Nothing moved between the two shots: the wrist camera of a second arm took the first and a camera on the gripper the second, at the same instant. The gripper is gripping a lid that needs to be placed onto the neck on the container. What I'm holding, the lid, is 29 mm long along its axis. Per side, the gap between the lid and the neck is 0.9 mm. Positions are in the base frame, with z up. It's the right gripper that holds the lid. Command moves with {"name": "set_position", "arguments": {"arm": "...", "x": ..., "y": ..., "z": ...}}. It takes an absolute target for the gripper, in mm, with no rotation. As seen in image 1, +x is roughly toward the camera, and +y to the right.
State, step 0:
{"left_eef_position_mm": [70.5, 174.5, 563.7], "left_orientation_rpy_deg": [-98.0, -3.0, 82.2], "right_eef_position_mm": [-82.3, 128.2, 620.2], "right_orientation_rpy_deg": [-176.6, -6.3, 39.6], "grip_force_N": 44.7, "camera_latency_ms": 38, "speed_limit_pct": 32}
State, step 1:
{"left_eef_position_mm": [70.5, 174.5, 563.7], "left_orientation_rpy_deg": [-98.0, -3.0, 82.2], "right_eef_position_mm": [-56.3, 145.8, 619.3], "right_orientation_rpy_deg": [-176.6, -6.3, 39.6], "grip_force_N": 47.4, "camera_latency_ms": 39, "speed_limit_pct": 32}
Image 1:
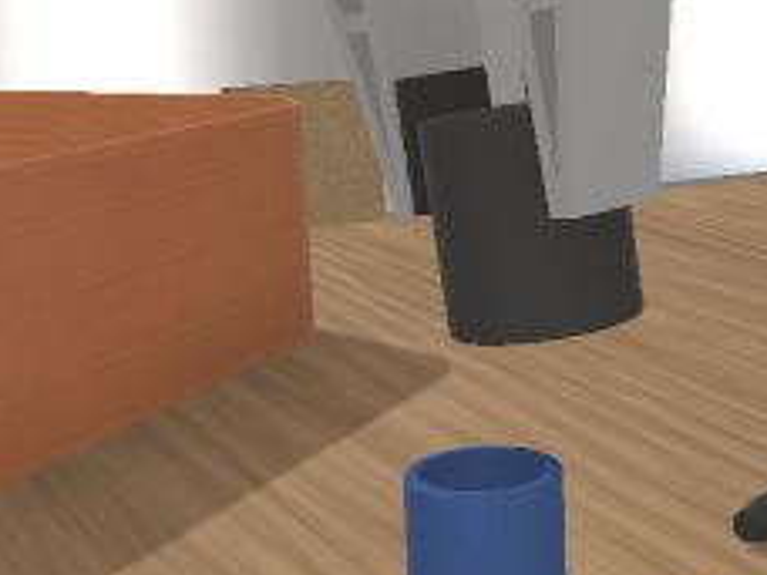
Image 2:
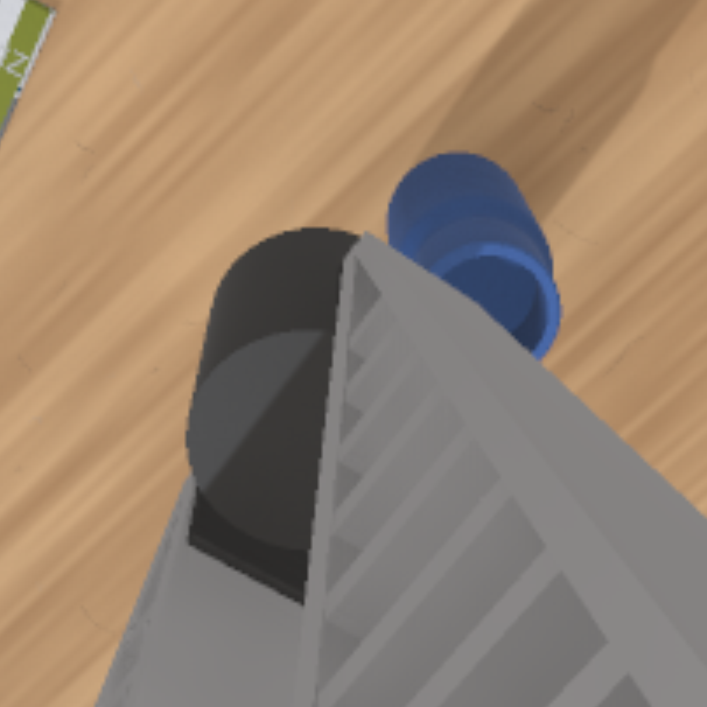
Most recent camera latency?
39 ms

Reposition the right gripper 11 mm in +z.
{"name": "set_position", "arguments": {"arm": "right", "x": -56.3, "y": 145.8, "z": 630.3}}
